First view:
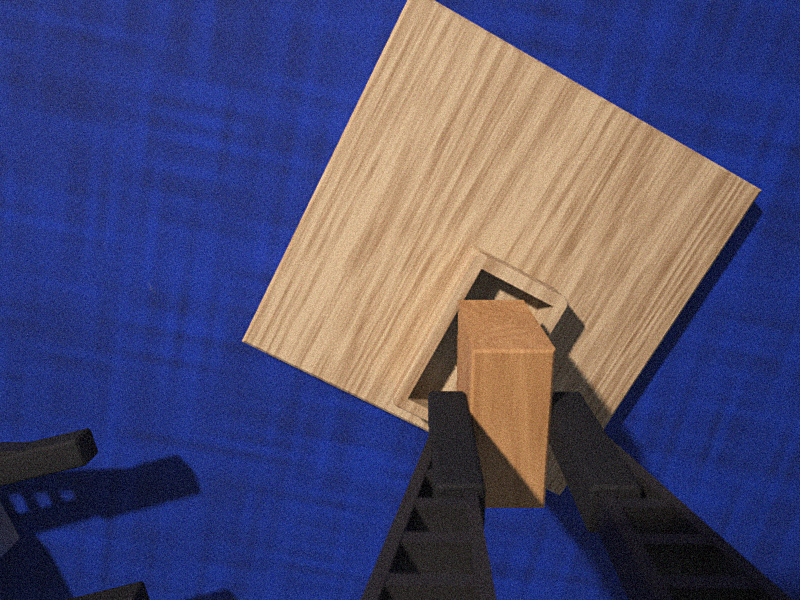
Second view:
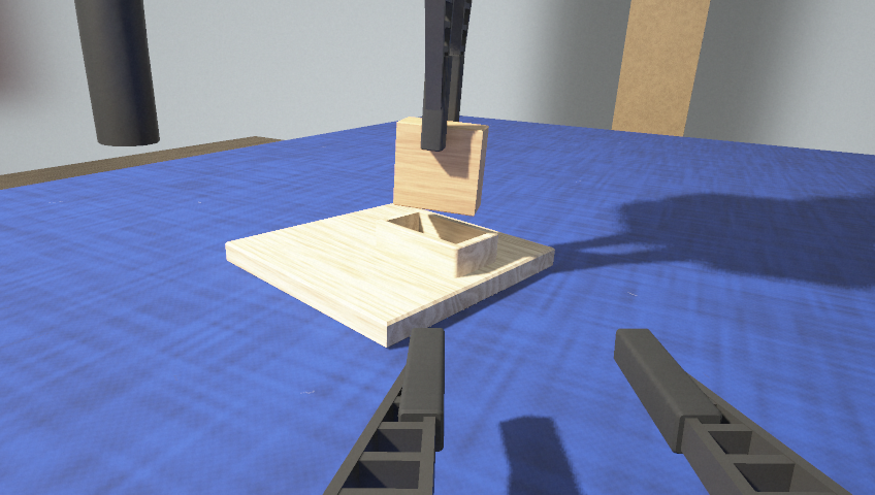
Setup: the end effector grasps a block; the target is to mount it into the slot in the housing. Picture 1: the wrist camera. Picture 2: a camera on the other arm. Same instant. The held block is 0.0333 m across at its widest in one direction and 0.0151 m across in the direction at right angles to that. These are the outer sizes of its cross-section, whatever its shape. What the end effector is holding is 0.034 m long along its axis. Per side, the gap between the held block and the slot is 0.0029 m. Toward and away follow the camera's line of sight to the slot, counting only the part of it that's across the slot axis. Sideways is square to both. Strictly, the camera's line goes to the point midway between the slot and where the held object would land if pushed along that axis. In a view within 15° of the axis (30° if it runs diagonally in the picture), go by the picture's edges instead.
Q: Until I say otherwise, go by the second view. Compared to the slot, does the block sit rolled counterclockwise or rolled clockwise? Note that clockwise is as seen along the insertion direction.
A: Counterclockwise
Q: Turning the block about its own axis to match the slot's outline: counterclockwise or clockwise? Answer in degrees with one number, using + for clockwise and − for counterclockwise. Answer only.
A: 28
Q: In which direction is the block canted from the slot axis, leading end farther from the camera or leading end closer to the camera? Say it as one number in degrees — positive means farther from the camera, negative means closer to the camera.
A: 2
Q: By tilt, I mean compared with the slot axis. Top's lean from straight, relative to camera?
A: 2° toward the camera.
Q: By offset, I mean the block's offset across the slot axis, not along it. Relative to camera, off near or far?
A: Far
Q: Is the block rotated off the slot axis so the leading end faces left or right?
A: Left
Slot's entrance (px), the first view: (479, 353)
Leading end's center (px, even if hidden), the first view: (488, 365)
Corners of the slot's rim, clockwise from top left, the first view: (481, 268), (553, 306), (476, 432), (407, 398)
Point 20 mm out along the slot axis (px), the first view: (490, 382)
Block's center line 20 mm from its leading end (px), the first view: (499, 401)
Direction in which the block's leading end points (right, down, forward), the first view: [0.02, -0.27, 0.96]
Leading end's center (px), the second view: (437, 205)
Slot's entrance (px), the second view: (436, 226)
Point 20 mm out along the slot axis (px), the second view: (438, 179)
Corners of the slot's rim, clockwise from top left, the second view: (385, 220), (419, 211), (488, 232), (456, 244)
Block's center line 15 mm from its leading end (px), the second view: (440, 170)
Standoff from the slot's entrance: 8.7 mm
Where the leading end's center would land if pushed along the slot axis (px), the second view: (436, 225)
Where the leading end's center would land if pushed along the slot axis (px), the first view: (483, 353)
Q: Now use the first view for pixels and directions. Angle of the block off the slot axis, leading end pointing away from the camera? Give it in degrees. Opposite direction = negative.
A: -1
